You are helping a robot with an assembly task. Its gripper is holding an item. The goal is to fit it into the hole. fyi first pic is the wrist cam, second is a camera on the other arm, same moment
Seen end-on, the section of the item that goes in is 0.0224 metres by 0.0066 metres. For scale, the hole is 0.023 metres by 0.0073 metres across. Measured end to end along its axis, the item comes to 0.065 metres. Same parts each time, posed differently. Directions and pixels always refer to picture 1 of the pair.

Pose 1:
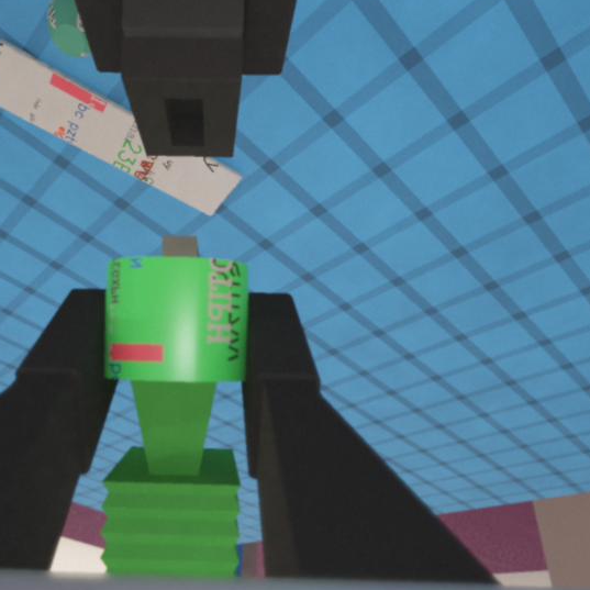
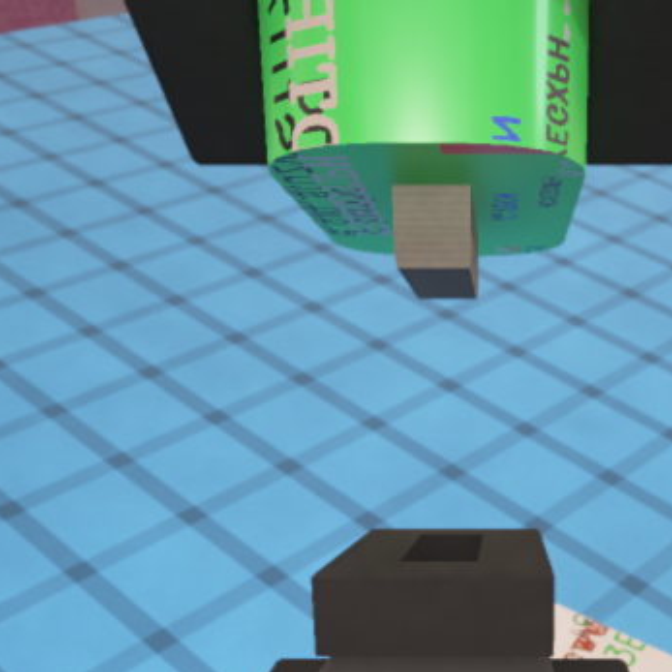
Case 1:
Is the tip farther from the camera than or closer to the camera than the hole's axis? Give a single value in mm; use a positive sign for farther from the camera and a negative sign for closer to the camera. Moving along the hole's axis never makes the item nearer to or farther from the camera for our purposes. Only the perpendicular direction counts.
0.0
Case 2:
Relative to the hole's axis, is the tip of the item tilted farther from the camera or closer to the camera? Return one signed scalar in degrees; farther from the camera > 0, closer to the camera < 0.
0

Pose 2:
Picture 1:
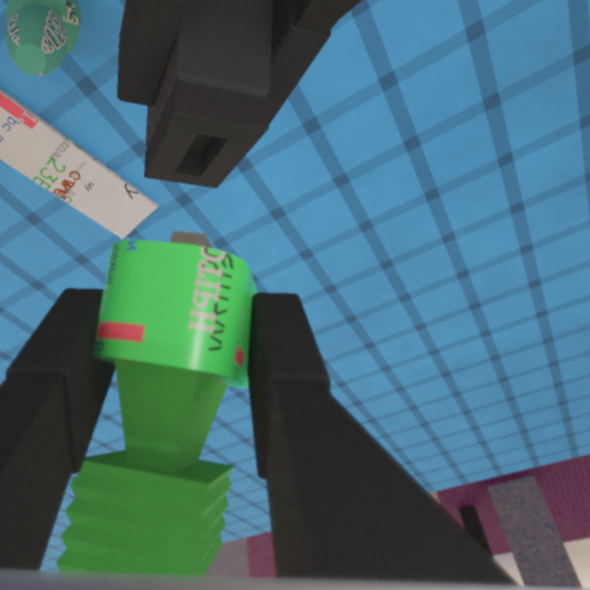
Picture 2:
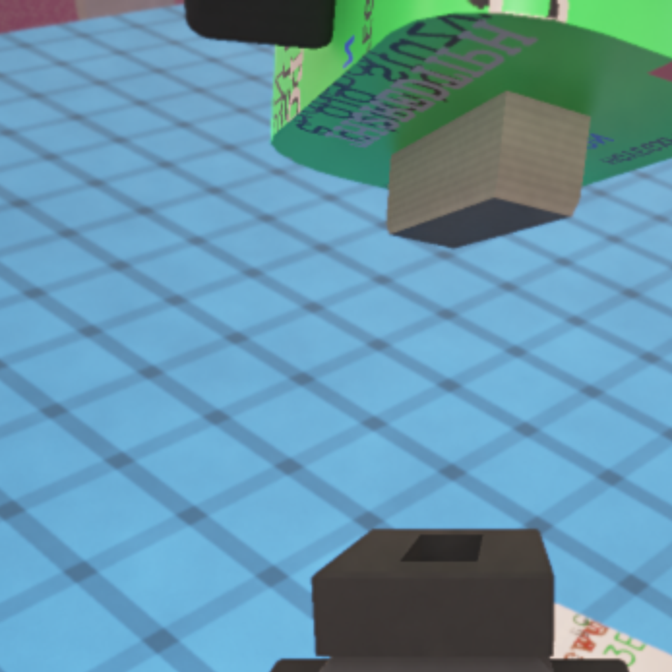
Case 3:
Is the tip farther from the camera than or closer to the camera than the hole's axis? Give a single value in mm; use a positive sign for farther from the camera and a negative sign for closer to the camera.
-17.0
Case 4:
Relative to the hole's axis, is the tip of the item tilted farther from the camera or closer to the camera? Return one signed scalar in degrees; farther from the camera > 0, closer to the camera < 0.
1

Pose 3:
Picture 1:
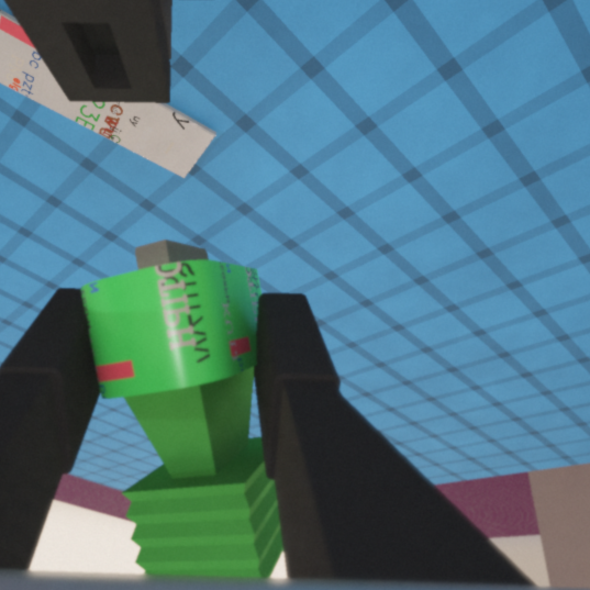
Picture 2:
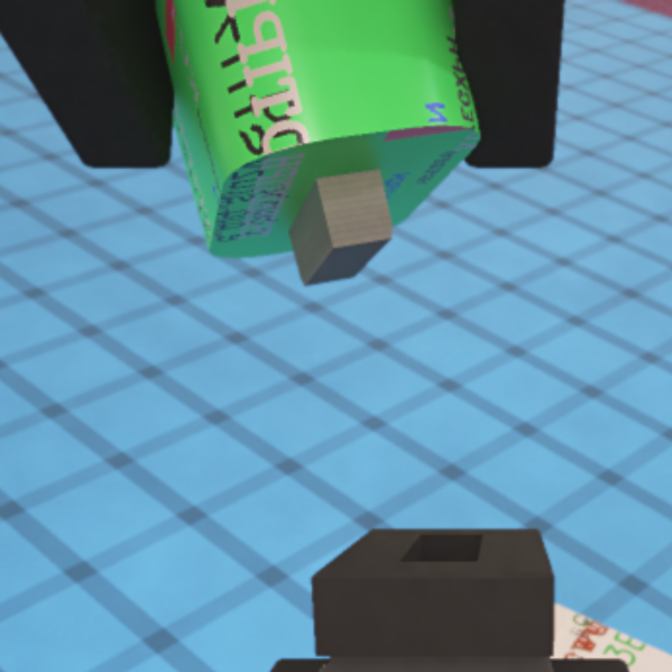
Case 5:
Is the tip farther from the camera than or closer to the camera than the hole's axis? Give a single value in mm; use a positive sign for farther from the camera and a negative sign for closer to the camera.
14.9
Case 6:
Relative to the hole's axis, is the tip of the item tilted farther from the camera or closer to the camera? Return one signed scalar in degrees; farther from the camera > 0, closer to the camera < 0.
3

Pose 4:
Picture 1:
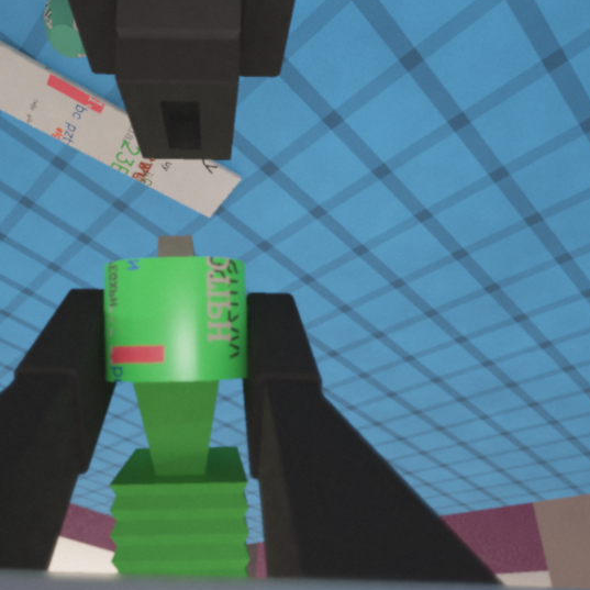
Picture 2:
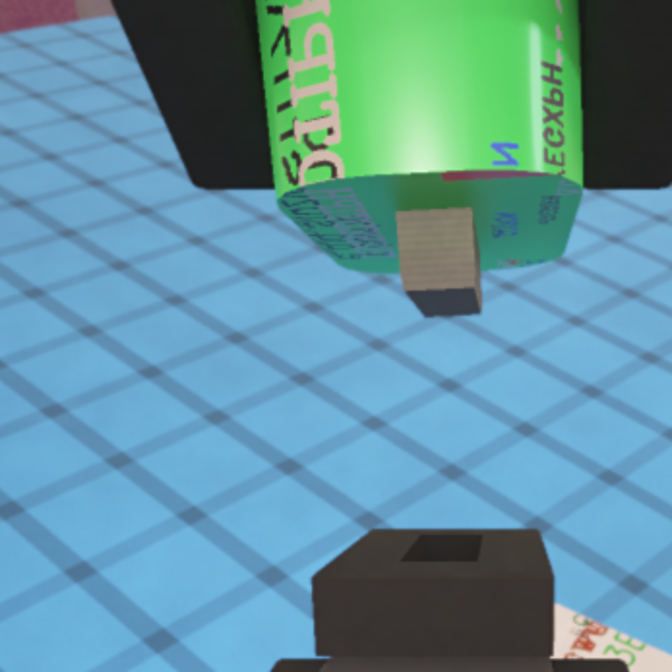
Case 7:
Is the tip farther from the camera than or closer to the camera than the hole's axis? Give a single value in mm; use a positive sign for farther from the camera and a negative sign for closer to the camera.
2.1

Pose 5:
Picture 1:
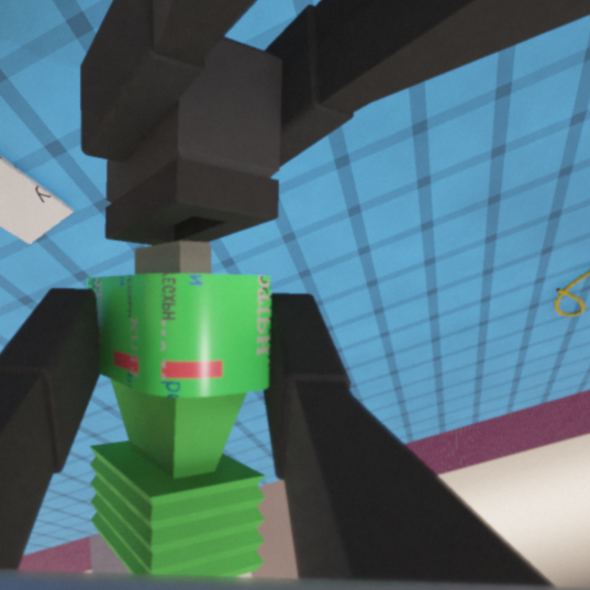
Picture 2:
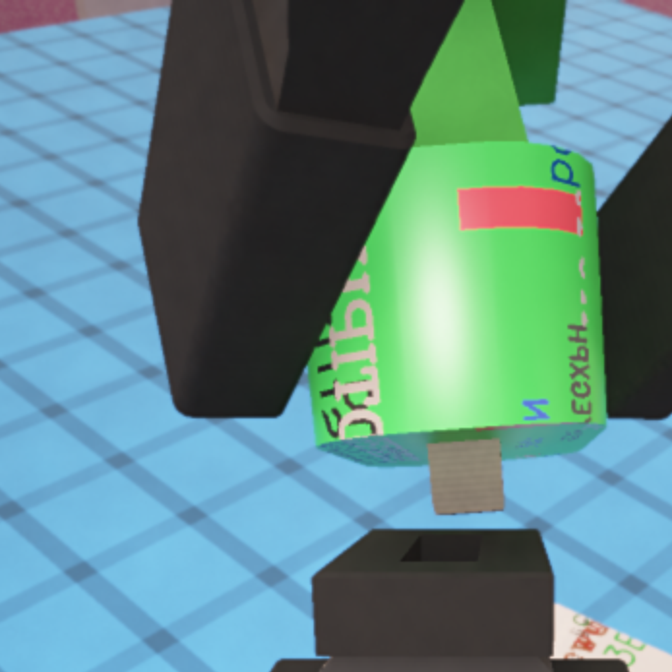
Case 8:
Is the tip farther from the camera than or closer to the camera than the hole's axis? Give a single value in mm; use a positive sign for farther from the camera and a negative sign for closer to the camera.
-1.4
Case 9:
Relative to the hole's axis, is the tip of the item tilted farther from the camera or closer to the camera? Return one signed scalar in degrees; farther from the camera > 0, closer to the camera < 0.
-6

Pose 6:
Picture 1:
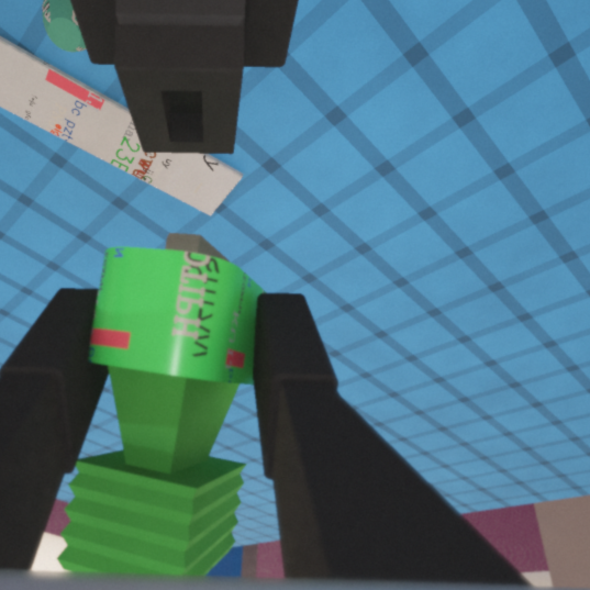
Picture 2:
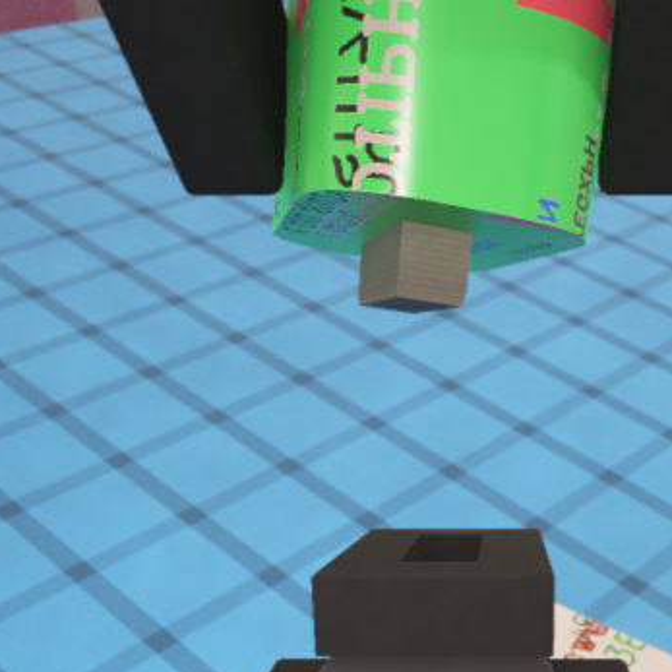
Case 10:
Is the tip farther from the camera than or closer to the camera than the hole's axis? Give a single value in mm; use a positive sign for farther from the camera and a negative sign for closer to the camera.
6.1
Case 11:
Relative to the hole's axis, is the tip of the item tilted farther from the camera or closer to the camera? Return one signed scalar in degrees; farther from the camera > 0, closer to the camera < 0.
2
